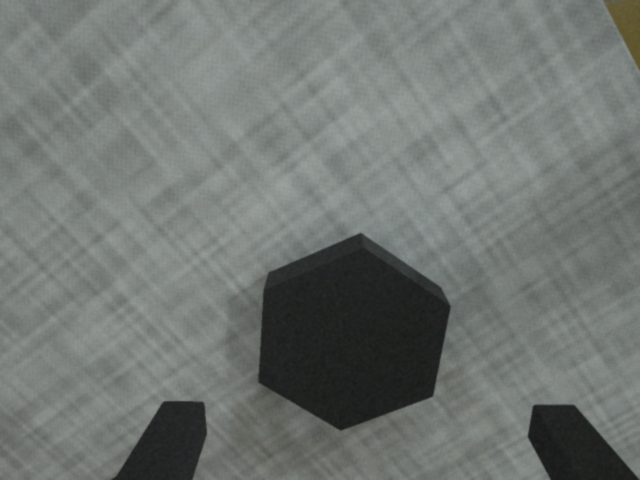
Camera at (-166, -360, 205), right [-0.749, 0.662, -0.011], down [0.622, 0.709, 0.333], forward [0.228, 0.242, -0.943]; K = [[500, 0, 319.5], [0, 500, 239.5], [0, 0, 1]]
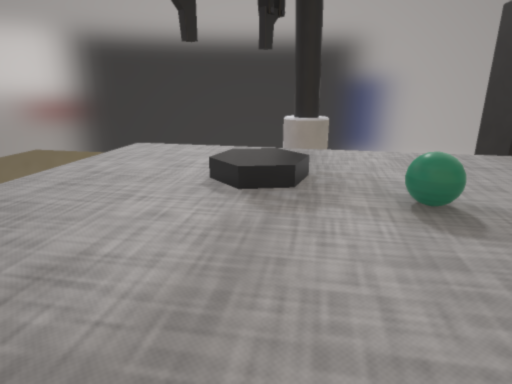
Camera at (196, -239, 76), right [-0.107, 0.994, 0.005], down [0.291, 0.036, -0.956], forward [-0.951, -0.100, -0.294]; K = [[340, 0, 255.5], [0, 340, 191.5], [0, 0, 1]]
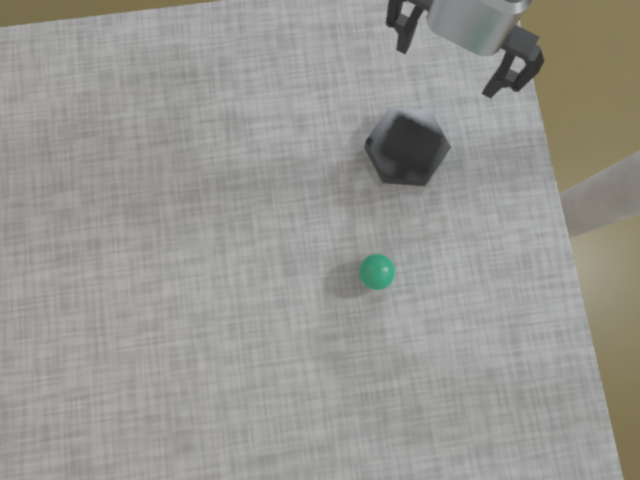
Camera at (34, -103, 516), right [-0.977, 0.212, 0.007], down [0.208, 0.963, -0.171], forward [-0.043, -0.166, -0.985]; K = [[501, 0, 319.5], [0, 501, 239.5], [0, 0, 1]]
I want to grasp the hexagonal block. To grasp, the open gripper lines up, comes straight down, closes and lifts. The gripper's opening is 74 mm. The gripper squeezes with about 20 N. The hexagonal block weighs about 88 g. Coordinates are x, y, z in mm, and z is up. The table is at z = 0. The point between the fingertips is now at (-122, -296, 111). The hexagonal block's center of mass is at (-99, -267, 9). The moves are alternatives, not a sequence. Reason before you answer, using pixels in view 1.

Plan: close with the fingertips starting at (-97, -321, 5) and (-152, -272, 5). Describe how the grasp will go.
Open fingertips: (263, 248) and (436, 249)
Their height above the table: 5 mm
Way in: clear.
The fingers overlap it by 14 mm from their tips.
They meet a corner or a slope.
That's too steep for friction to hold.
Answer: It slips out as the fingers close.

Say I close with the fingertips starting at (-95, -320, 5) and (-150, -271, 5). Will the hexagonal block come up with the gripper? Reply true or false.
Open fingertips: (261, 253) and (434, 254)
Their height above the table: 5 mm
Way in: clear.
The fingers overlap it by 13 mm from their tips.
They meet a corner or a slope.
That's too steep for friction to hold.
Answer: false
